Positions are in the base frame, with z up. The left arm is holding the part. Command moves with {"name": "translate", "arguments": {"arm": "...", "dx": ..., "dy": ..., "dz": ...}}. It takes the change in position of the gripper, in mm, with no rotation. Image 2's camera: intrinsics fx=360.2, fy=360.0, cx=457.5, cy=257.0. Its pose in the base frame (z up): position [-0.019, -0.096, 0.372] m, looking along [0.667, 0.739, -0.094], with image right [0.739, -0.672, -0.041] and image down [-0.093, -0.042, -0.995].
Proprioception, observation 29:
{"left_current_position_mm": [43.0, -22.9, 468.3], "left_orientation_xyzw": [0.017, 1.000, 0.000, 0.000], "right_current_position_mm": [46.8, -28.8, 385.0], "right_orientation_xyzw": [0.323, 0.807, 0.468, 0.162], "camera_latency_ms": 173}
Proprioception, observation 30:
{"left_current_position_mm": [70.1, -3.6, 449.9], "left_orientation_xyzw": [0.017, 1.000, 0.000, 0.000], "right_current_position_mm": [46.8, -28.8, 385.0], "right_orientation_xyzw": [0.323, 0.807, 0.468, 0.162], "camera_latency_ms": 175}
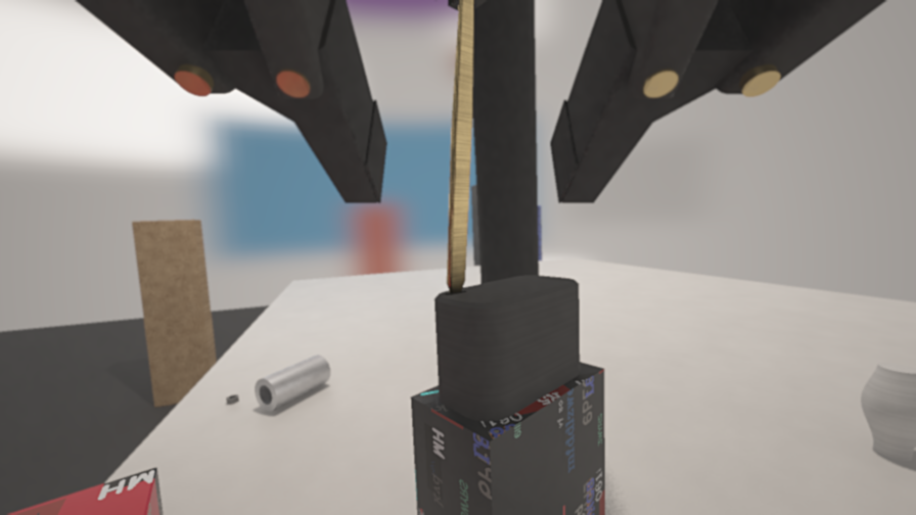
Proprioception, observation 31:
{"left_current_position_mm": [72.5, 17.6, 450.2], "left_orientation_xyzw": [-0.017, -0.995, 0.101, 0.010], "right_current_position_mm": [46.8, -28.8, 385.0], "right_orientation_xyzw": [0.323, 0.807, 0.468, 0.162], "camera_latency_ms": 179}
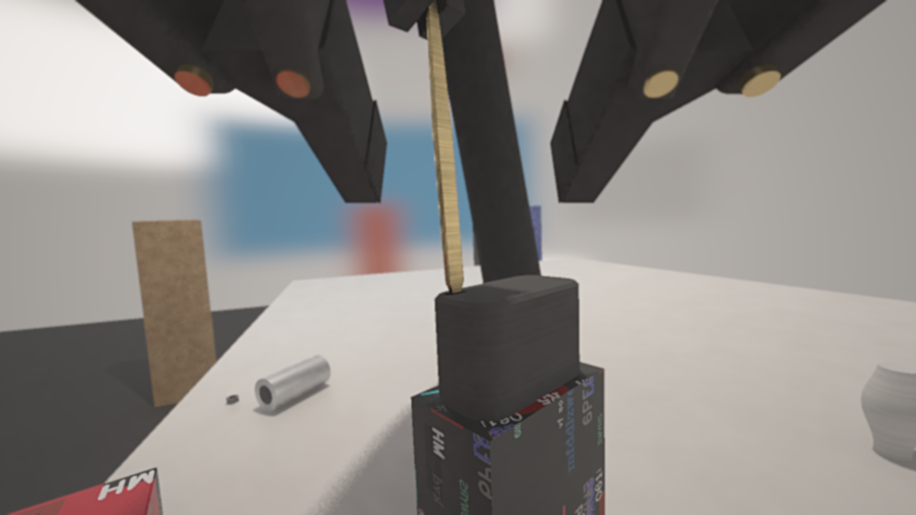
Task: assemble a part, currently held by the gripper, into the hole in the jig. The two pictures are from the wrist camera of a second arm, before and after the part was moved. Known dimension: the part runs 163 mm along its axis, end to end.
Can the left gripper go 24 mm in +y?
{"name": "translate", "arguments": {"arm": "left", "dx": 0.0, "dy": 24.0, "dz": 0.0}}
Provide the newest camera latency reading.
179 ms
